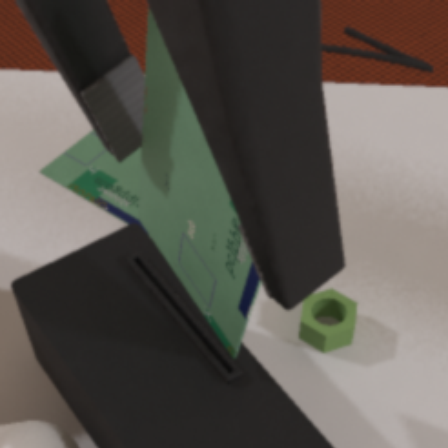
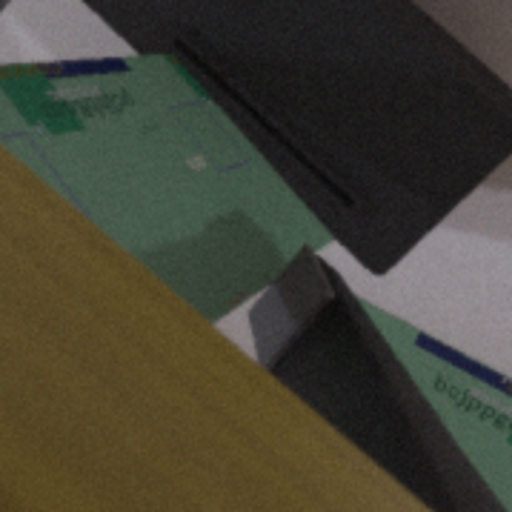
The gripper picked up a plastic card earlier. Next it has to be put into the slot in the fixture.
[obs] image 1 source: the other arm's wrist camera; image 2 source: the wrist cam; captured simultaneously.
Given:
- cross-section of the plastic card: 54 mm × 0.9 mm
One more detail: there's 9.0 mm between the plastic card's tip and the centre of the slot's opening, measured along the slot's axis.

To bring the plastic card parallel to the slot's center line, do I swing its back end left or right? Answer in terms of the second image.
Right
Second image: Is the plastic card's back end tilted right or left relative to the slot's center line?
Left
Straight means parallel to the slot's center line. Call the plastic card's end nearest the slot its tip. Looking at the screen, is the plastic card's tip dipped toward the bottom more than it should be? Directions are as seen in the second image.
Yes
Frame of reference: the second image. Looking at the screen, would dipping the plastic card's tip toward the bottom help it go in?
No
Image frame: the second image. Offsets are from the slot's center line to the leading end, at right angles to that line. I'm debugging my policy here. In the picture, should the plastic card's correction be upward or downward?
Upward
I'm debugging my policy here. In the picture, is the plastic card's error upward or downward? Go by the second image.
Downward
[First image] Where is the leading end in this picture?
[185, 286]
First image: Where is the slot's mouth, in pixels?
[181, 311]
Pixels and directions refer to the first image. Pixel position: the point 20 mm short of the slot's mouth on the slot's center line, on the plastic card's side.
[177, 266]
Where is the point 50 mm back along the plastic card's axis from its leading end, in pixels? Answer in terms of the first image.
[203, 181]
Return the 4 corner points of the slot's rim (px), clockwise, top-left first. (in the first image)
[133, 259], [138, 256], [234, 369], [228, 372]
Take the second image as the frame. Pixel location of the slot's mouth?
[261, 120]
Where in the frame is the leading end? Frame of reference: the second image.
[248, 143]
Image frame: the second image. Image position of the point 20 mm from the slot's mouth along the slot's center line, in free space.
[243, 146]
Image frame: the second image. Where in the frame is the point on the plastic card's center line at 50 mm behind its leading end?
[139, 175]
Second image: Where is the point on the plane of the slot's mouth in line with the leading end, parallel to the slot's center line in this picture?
[256, 131]
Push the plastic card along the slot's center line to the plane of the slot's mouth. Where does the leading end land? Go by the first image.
[187, 306]
